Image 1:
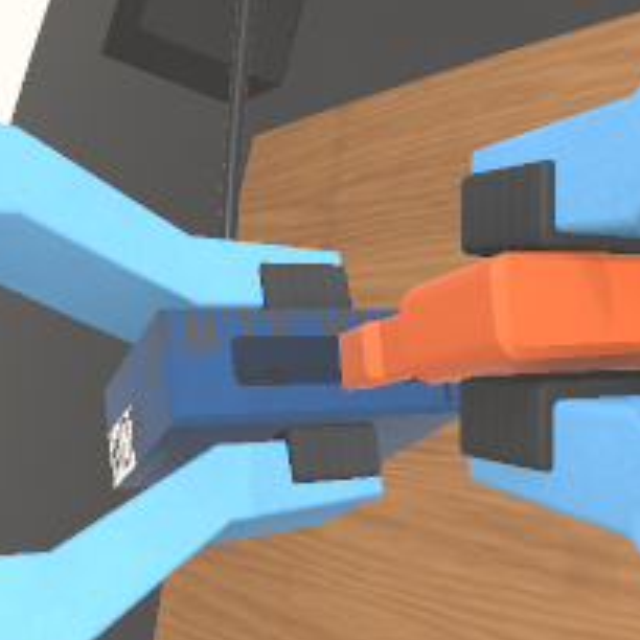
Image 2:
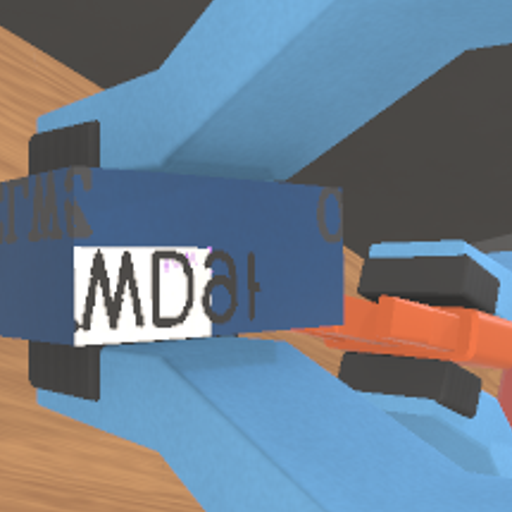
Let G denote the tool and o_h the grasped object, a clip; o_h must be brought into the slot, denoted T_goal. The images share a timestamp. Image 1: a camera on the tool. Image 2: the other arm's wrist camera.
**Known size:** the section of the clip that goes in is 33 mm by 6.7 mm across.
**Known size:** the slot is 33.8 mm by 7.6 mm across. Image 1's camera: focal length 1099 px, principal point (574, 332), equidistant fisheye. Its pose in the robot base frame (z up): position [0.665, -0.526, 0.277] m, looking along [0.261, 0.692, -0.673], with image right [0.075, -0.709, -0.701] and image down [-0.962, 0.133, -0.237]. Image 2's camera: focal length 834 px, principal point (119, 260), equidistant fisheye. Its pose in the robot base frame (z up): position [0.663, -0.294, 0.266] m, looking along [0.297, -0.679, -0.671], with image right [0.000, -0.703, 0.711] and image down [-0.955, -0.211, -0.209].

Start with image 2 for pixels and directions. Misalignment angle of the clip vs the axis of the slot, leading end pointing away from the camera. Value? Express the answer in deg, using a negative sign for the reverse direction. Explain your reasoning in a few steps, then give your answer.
Leading end at (324, 312)
30 mm back along its center line: (416, 334)
If it were straight, that would be at (420, 305)
The difference has a component of 2.3 px farther from the camera
At about 4.04 px/mm, that's 2.3 / 4.04 = 0.6 mm
Its back end leans asin(0.6 / 30) = 1° that way, so its leading end points closer to the camera
Answer: -1
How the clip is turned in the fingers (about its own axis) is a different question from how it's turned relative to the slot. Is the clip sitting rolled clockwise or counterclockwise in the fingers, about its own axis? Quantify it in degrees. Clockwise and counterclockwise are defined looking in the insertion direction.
counterclockwise, 2°
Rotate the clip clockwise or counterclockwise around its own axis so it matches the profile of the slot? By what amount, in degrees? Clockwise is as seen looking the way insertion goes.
clockwise, 2°
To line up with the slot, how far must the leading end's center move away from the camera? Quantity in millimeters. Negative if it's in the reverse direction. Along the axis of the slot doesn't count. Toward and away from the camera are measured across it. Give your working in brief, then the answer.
Image 2: leading end at (324, 312), slot at (209, 259)
Image 1: leading end at (446, 356), slot at (339, 358)
Let g be the gap along the axis, d the offset away from image 2's camera, and s the offset downward in image 2
s ≈ 9.1 mm
In image 2 it looks 20.1 mm out along the axis: 0.75 g - 0.66 d + 0.03 s = 20.1
In image 1 it looks 10.6 mm out along the axis: 0.5 g + 0.7 d - 0.51 s = 10.6
Solving: g = 28.0 mm, d = 1.8 mm
Answer: -1.8
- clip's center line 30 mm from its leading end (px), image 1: (592, 318)
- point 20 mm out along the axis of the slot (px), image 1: (397, 311)
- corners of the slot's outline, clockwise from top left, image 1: (229, 335), (433, 334), (442, 380), (235, 386)
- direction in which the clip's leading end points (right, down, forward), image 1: [-0.60, 0.15, 0.78]
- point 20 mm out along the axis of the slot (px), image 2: (299, 259)
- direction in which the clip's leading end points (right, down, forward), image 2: [-0.80, -0.19, -0.57]
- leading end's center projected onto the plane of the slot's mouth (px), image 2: (204, 320)
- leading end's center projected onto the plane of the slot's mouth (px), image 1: (358, 417)
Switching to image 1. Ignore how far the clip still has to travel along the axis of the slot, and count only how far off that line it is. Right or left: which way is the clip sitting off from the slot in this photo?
right
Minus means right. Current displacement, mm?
-3.7 mm
